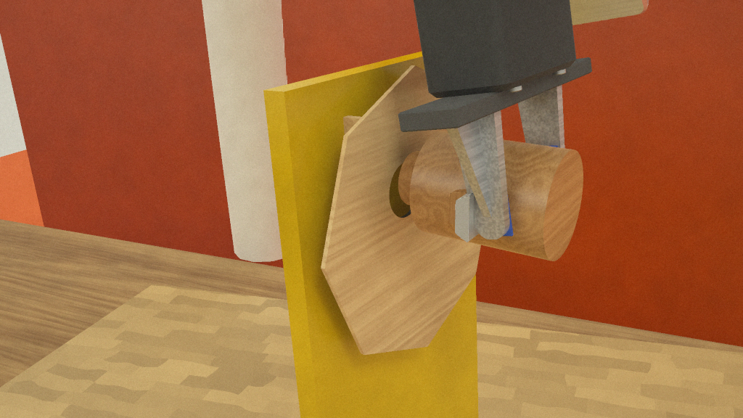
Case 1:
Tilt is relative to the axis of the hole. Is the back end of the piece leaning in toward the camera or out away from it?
away
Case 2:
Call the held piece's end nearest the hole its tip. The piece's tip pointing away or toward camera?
toward
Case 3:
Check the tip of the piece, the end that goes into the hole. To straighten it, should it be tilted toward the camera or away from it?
Away from it
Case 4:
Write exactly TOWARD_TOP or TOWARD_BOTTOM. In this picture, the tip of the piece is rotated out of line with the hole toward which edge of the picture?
TOWARD_TOP
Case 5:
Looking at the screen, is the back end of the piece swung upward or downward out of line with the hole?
downward
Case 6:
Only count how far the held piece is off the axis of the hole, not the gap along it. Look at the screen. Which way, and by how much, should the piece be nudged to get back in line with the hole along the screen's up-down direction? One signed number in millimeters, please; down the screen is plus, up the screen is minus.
+5 mm
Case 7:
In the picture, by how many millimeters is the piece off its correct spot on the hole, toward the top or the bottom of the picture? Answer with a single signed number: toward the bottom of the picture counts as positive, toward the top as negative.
-5 mm
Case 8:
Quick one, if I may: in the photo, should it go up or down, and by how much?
Down, 5 mm
